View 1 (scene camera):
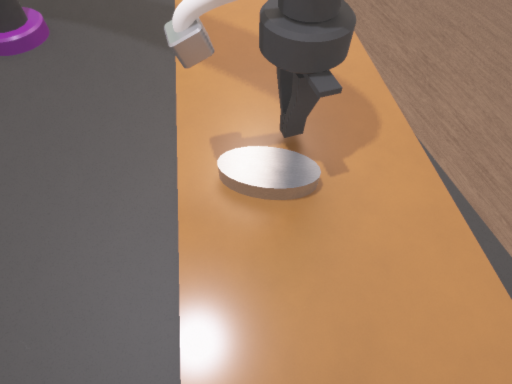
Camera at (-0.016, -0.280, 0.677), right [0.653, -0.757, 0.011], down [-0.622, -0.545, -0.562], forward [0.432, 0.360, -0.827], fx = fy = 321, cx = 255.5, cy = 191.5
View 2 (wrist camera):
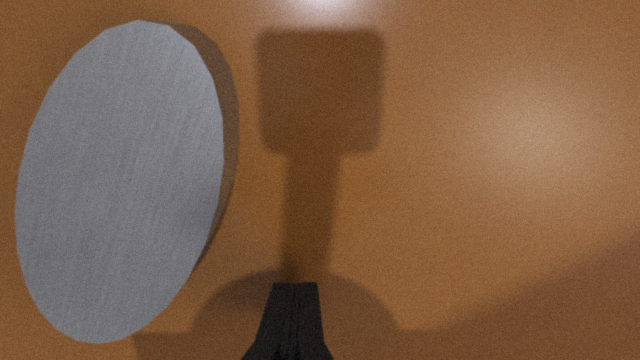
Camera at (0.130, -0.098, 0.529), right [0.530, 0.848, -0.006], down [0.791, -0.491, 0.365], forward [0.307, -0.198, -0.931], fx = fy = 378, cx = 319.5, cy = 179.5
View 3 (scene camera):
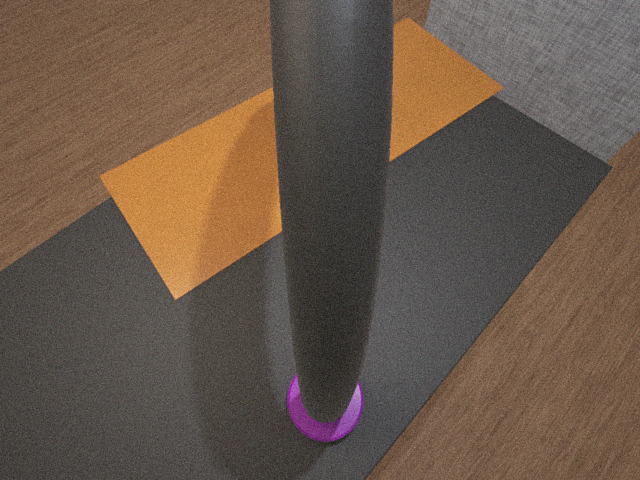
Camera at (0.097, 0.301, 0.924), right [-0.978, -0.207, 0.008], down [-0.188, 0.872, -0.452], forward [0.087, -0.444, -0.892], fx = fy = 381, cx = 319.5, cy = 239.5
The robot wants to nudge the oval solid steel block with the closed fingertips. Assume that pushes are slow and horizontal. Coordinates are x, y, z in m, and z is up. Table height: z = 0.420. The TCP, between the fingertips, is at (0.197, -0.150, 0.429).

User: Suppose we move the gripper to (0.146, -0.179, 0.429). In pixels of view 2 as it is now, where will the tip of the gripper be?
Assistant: (122, 236)

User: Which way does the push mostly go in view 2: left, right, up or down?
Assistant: left

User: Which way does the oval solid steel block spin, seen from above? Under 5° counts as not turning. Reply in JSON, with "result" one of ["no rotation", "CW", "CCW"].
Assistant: {"result": "CW"}
